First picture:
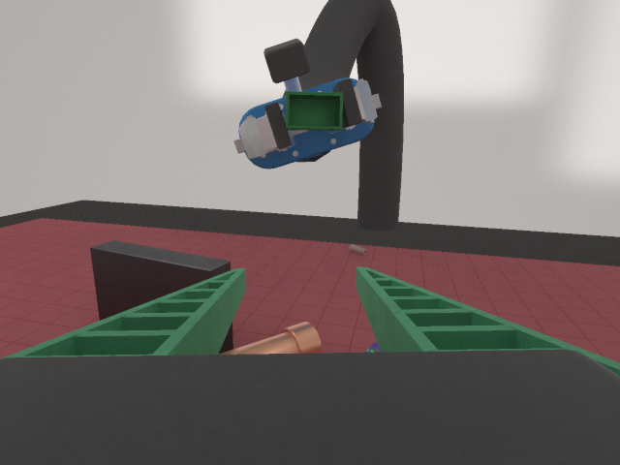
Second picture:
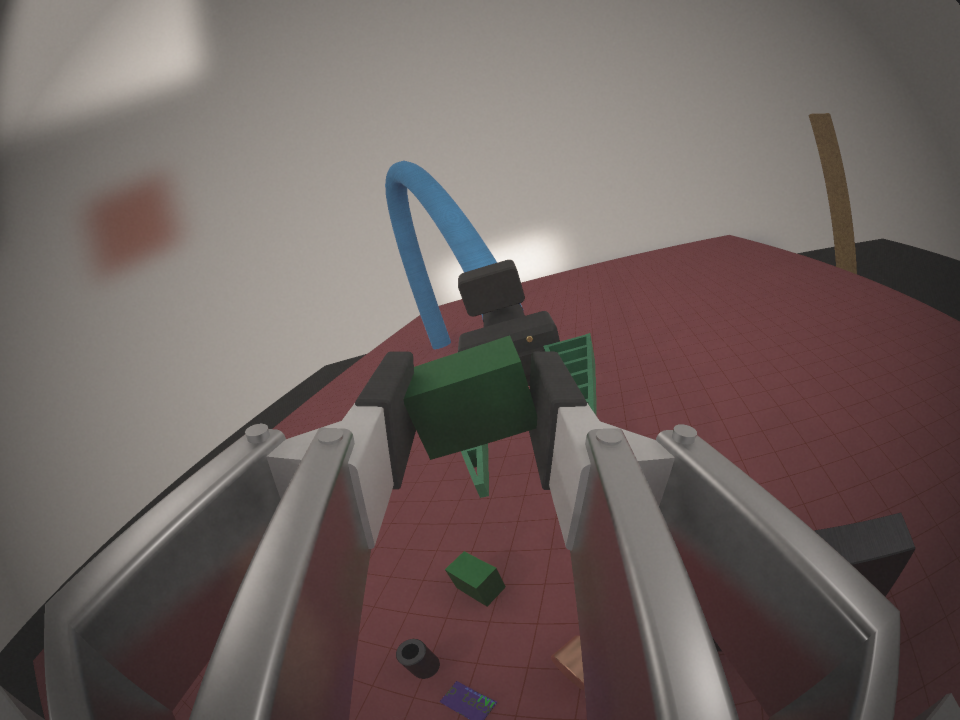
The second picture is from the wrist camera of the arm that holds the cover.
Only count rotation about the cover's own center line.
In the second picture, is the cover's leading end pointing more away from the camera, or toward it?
away
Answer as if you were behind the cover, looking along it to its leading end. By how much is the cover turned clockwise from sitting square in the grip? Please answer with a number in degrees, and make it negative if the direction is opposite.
-18
